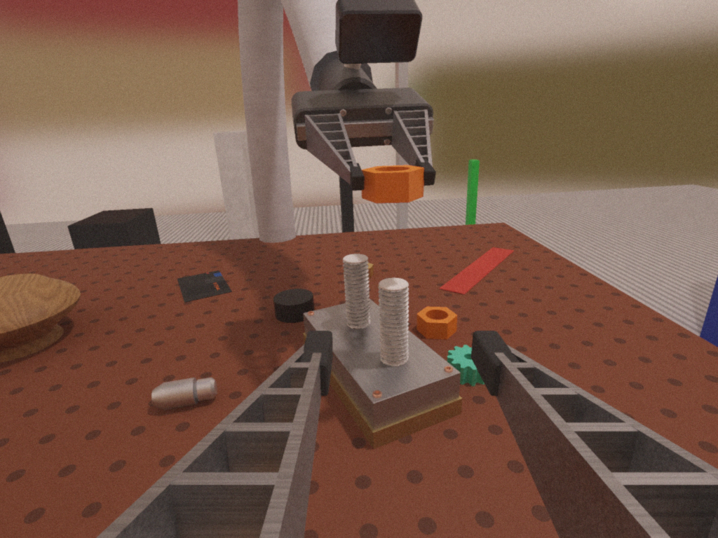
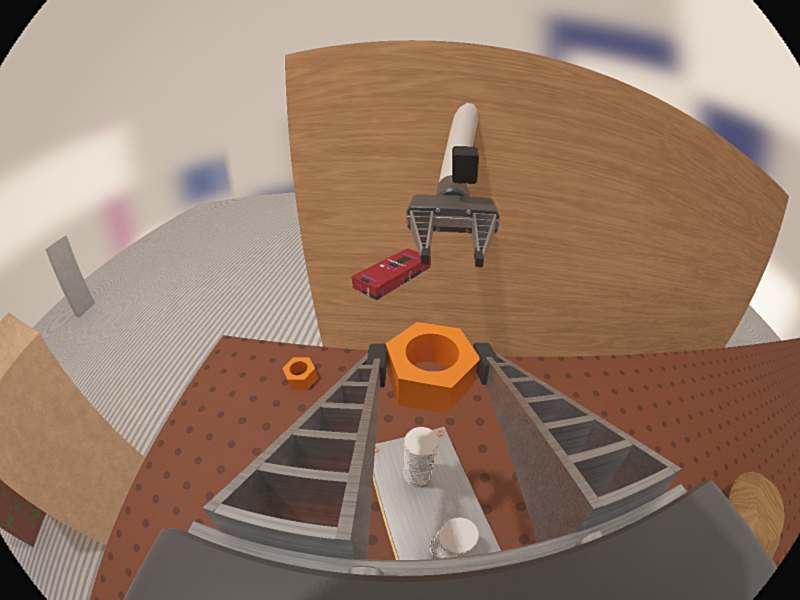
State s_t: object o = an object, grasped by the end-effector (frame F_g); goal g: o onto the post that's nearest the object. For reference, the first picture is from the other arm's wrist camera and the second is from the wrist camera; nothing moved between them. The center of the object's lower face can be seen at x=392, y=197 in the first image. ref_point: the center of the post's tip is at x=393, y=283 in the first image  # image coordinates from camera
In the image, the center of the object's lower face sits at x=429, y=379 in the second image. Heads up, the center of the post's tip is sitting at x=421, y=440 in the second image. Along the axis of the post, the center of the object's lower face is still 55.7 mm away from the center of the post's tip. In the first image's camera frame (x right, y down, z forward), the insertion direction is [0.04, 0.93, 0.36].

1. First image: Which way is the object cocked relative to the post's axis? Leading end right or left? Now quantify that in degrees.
0°
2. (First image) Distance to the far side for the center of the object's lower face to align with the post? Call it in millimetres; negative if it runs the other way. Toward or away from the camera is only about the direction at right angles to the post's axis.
0
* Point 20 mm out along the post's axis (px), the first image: x=393, y=254
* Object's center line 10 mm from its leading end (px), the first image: x=392, y=180
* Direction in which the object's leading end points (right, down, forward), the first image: [0.04, 0.93, 0.36]
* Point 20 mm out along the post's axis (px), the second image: x=424, y=423
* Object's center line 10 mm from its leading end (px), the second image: x=431, y=363
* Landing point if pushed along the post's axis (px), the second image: x=421, y=440
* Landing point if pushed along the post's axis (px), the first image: x=393, y=283
